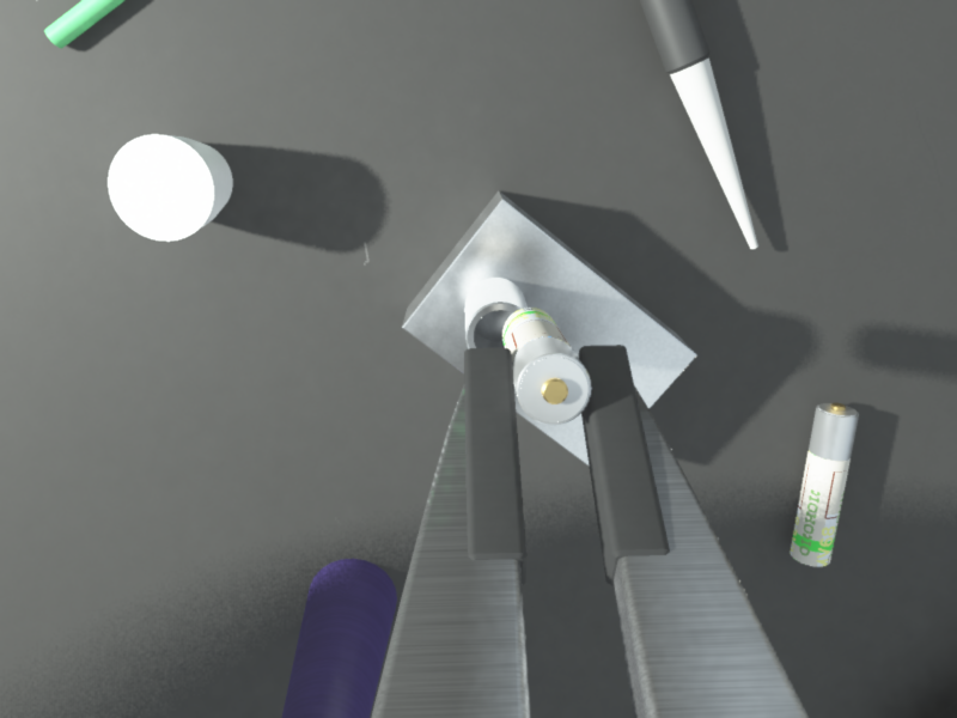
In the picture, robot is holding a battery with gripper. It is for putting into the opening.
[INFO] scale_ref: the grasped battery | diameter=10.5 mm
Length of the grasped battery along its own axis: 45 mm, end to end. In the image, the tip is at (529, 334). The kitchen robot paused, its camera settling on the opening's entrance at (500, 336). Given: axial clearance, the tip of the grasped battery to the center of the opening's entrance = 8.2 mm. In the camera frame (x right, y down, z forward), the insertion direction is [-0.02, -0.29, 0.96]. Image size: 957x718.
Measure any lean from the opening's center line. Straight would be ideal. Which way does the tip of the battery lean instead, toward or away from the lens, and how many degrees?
Away from the lens, 5°
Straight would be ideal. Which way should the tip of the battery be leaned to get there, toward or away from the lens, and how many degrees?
Toward the lens, 5°
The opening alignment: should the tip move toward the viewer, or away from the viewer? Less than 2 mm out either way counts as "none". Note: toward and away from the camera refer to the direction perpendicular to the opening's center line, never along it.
none
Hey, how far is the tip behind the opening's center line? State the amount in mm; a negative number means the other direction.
-1.3
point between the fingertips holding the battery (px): (544, 363)
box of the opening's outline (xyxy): [473, 310, 527, 362]
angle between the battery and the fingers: 33°
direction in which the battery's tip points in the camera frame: [-0.02, -0.21, 0.98]
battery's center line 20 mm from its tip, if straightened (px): (539, 365)
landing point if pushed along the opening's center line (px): (526, 323)
